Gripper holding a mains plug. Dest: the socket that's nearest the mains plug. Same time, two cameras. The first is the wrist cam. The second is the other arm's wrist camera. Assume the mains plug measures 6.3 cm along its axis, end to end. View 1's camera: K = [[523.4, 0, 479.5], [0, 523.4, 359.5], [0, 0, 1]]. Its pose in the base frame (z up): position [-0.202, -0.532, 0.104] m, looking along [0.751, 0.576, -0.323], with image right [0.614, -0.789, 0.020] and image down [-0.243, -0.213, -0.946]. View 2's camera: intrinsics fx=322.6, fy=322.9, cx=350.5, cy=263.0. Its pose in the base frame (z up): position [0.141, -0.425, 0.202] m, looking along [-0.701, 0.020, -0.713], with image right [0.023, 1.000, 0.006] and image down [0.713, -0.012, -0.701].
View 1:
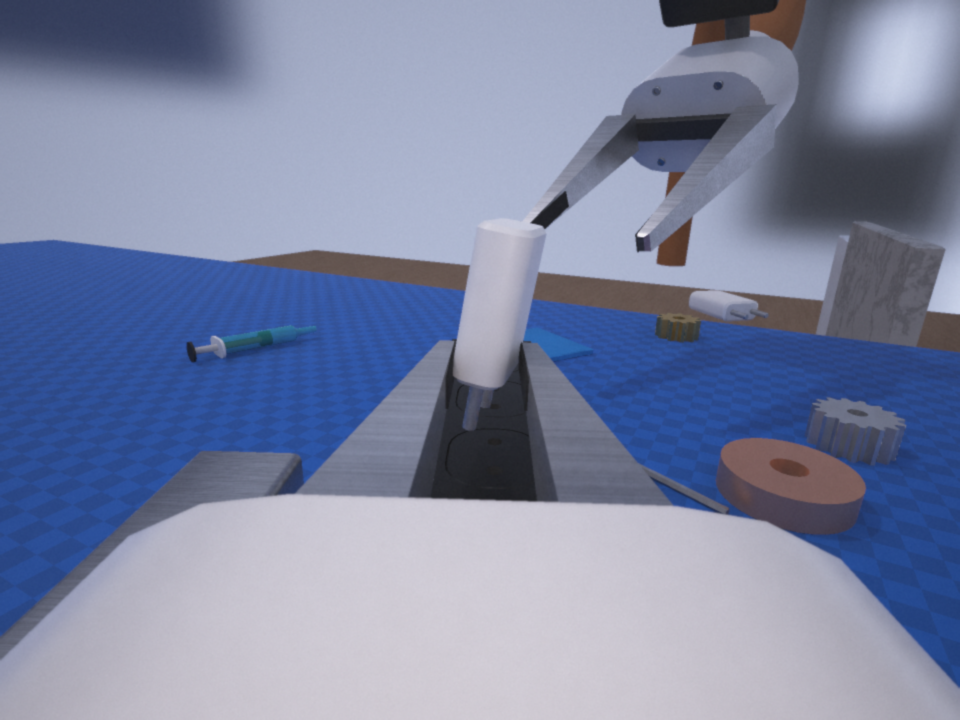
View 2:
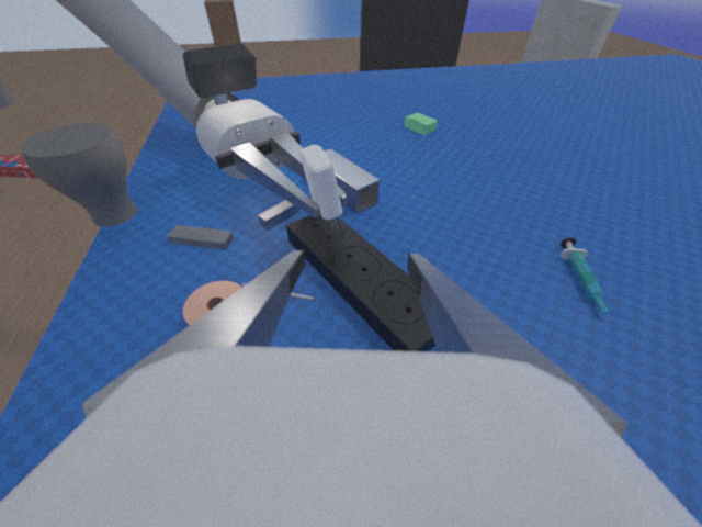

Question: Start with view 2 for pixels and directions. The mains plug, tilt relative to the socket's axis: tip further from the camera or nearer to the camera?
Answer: further
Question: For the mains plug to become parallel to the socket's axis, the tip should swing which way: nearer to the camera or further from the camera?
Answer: nearer
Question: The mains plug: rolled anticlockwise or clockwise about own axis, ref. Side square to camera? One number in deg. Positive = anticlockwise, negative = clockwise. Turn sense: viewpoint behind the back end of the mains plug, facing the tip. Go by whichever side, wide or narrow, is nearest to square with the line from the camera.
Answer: 13
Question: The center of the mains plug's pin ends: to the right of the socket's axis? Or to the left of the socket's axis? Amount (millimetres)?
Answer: 8.2 mm right
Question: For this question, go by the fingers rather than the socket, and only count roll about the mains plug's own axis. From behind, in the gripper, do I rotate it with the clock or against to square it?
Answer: against
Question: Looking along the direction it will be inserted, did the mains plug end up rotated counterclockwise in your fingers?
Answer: No
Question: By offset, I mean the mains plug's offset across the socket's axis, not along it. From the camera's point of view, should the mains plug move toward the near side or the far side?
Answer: Toward the far side.
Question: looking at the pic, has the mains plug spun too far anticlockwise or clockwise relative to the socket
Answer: clockwise
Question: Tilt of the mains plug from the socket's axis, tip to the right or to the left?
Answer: right
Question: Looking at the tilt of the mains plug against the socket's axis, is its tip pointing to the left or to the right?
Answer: right
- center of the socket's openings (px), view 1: (494, 455)
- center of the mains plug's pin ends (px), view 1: (476, 417)
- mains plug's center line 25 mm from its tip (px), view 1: (490, 346)
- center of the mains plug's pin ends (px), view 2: (330, 221)
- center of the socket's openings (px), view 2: (322, 231)
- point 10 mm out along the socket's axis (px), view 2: (321, 221)
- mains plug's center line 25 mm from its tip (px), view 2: (325, 198)
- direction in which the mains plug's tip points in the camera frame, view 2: [0.13, 0.63, 0.77]
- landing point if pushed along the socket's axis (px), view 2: (331, 231)
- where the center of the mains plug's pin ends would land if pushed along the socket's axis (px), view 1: (476, 446)
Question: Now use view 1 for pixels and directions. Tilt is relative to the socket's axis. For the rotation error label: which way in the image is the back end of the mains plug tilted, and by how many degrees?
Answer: Right, 9°
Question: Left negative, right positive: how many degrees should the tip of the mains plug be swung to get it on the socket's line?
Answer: 9°
